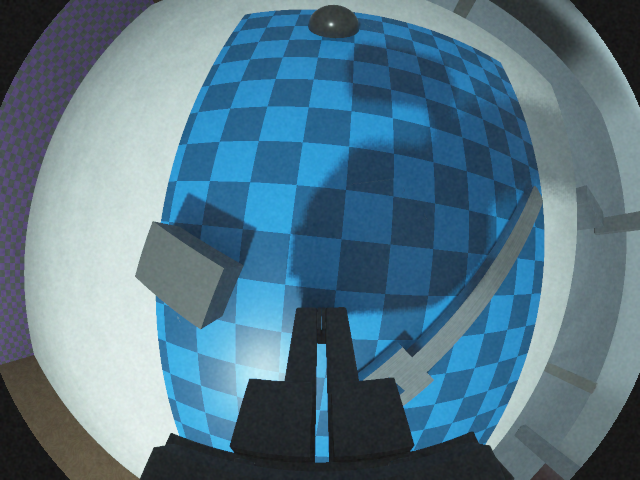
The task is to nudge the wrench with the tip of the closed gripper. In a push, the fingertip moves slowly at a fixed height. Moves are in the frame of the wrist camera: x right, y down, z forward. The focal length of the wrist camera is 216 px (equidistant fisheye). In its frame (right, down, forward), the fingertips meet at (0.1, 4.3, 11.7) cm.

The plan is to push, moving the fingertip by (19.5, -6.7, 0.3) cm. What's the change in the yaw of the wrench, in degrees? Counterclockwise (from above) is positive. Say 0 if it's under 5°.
-12

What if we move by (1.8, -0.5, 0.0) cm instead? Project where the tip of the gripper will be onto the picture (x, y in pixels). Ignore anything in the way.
(353, 306)

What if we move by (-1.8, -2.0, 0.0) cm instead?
(289, 281)

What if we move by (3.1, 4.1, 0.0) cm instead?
(370, 371)
